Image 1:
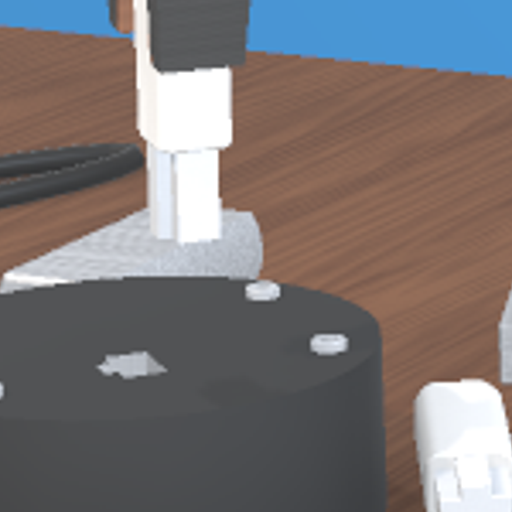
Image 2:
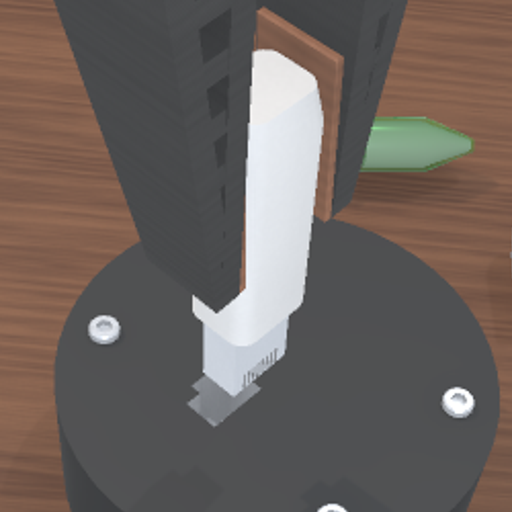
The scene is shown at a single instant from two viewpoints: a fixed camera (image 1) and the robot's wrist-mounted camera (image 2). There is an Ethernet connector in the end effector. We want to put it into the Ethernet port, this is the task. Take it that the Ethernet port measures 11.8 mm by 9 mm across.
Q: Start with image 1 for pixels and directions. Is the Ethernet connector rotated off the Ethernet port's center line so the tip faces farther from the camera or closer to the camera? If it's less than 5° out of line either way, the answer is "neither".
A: neither
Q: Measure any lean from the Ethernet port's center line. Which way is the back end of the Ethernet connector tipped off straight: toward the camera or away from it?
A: The back end is tipped toward the camera.
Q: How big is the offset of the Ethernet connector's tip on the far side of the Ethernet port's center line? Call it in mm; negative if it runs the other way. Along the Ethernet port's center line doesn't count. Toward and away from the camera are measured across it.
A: -2.9
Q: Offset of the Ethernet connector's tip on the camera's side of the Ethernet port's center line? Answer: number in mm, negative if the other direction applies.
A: +2.9
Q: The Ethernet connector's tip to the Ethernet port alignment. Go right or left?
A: Left
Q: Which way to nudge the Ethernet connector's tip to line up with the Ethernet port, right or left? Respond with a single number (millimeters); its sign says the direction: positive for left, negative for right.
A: +9.3
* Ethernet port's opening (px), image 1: (135, 364)
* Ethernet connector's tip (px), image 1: (189, 232)
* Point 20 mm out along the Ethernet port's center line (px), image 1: (129, 242)
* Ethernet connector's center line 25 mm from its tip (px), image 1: (183, 78)
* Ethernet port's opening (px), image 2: (224, 396)
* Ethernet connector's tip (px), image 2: (244, 364)
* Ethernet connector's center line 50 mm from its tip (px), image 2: (258, 127)
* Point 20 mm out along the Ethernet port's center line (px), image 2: (229, 324)
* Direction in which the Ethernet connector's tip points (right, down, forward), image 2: [-0.04, 0.62, 0.79]
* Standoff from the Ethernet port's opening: 21.9 mm
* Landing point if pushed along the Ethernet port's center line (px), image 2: (236, 441)
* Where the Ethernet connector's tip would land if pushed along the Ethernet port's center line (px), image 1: (195, 366)
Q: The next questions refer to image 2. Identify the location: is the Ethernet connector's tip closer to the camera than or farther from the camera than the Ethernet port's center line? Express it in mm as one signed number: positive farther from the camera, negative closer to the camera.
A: -9.4
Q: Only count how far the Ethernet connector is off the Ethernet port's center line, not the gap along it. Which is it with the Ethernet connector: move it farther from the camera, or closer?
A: Move it farther from the camera, 9.4 mm.
